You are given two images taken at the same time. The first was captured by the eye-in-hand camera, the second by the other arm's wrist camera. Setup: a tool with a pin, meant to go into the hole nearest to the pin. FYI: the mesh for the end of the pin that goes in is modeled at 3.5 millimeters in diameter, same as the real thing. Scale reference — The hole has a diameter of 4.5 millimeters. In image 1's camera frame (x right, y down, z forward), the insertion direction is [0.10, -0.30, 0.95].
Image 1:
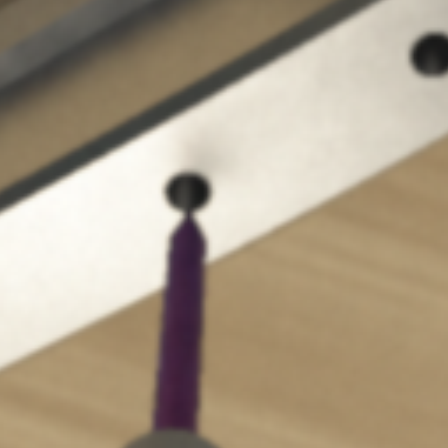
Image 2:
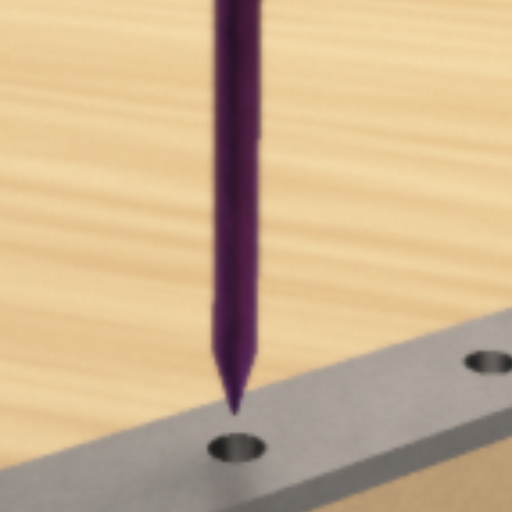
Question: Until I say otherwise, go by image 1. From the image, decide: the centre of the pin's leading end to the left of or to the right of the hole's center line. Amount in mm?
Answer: 0 mm

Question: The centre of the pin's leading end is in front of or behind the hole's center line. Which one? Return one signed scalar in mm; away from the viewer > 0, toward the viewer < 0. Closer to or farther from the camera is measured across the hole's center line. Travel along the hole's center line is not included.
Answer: 0

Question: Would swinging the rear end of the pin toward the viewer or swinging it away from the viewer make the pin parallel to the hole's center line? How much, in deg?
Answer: 0 deg
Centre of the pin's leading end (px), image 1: (189, 211)
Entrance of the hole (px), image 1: (187, 192)
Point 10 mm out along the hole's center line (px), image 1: (184, 250)
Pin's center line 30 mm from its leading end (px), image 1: (175, 415)
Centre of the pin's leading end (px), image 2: (234, 413)
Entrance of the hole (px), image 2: (237, 447)
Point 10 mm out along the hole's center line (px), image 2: (237, 328)
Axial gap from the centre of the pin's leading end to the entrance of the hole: 3 mm
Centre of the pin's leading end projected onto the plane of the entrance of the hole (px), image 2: (234, 445)
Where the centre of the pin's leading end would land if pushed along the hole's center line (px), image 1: (190, 196)
